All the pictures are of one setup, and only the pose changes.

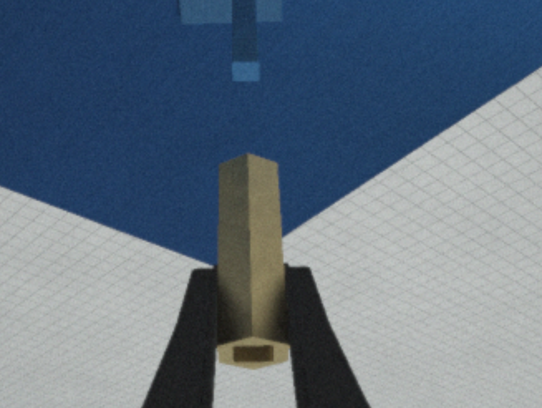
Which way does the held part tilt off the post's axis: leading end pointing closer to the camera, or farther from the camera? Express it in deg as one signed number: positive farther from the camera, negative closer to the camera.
0
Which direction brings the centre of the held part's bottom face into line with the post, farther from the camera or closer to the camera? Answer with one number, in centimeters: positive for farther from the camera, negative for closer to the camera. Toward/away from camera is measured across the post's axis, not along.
0.00
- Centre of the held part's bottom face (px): [248, 172]

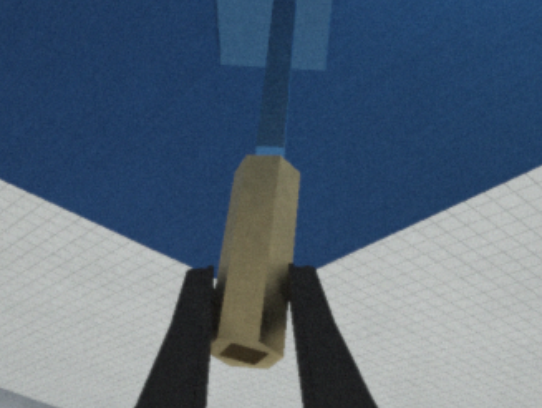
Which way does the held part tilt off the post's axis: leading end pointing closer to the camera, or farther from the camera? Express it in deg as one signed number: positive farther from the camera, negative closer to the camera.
0
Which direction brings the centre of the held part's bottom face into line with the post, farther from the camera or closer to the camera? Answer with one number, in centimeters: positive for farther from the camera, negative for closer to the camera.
0.82
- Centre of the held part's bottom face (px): [267, 171]

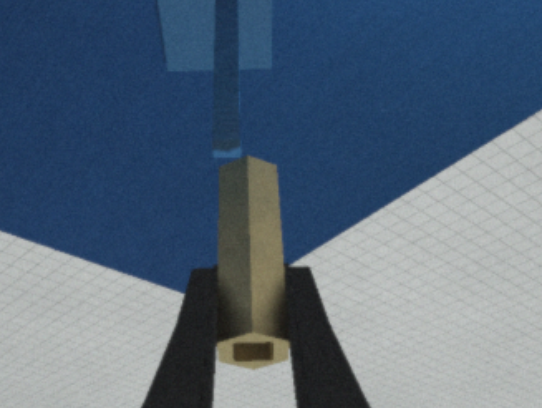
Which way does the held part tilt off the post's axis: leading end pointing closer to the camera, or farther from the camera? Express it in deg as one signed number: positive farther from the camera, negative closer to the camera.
3
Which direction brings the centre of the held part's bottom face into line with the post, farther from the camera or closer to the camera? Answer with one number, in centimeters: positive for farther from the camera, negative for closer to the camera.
0.54
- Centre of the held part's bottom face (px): [248, 175]

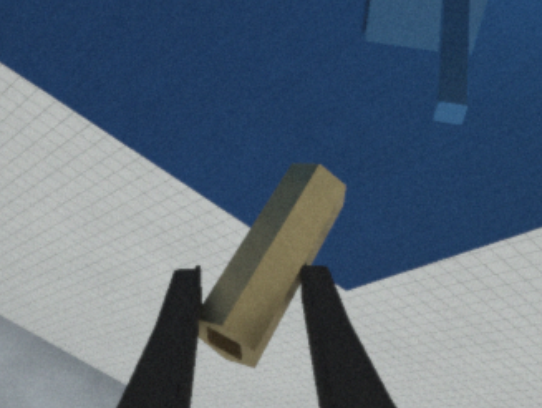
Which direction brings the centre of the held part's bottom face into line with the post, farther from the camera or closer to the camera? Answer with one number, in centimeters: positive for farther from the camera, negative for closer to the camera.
0.36
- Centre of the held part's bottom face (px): [318, 183]
